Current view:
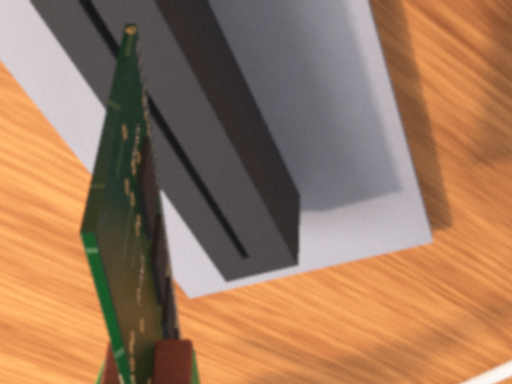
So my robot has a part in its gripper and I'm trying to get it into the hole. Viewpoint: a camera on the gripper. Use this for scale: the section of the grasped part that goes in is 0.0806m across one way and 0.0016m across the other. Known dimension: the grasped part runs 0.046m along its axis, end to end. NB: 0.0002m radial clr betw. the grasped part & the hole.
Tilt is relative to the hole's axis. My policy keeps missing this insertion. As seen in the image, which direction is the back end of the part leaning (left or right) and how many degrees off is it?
Right, 3 degrees

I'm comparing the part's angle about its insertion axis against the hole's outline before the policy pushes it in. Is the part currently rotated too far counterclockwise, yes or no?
No.

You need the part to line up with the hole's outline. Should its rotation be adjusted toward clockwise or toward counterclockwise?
It should be adjusted toward counterclockwise.

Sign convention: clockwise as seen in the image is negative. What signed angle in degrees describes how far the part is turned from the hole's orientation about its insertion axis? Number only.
-23

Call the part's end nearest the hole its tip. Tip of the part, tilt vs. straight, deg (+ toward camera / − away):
-7°

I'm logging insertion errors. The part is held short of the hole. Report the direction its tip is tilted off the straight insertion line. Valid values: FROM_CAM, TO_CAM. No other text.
FROM_CAM

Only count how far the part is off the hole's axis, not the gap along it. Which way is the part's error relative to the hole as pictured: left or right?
Right

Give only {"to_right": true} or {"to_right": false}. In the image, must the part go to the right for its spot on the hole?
{"to_right": false}

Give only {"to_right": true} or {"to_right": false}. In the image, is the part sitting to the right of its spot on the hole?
{"to_right": true}
